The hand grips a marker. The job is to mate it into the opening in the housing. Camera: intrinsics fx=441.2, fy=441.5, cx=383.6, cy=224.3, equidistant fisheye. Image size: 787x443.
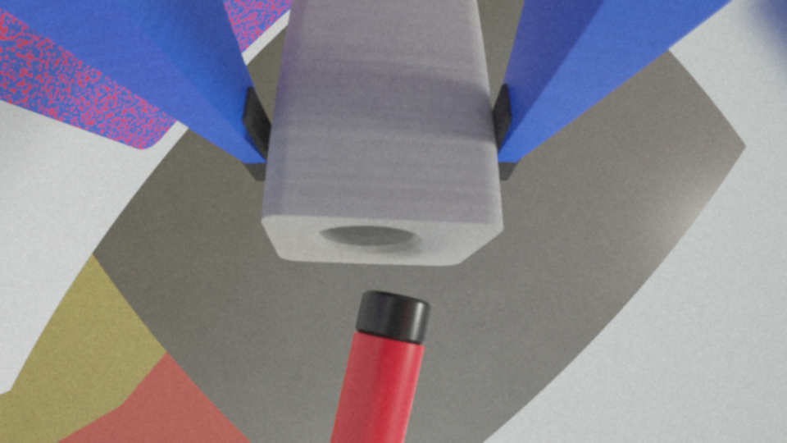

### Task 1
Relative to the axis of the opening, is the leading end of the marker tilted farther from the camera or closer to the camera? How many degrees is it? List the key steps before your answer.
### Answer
If it were straight, the marker would be seen about 83° from end-on
It's seen about 85° from end-on
Its rear end leans 85 - 83 = 2° farther from the camera, so its leading end points closer to the camera
So: Closer, 2°
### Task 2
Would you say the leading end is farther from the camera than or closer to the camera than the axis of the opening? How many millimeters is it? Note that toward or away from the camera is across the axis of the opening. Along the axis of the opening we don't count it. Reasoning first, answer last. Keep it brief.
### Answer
Leading end at [398, 296], opening at [366, 241]
Gap along the axis ≈ 10.4 mm
Pushed straight in, it lands at [398, 252]
Its miss has a component of 10.8 px farther from the camera
Scale that way ≈ 1.08 px/mm
Offset = 10.8 / 1.08 = 10.0 mm
So: Farther, 10.0 mm
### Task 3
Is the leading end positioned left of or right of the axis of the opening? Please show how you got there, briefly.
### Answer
Leading end at [398, 296], opening at [366, 241]
Gap along the axis ≈ 10.4 mm
Pushed straight in, it lands at [398, 252]
Its miss has a component of 31.4 px right
Scale that way ≈ 4.52 px/mm
Offset = 31.4 / 4.52 = 6.9 mm
So: Right
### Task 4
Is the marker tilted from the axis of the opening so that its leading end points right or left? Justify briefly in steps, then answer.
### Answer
Leading end at [398, 296]
30 mm back along its center line: [370, 424]
If it were straight, that would be at [397, 428]
The difference has a component of 26.9 px left
At about 4.48 px/mm, that's 26.9 / 4.48 = 6.0 mm
Its rear end leans asin(6.0 / 30) = 12° that way, so its leading end points right
So: Right
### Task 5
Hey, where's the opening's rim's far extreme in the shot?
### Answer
[368, 252]
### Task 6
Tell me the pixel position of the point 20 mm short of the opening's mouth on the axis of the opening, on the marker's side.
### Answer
[365, 337]
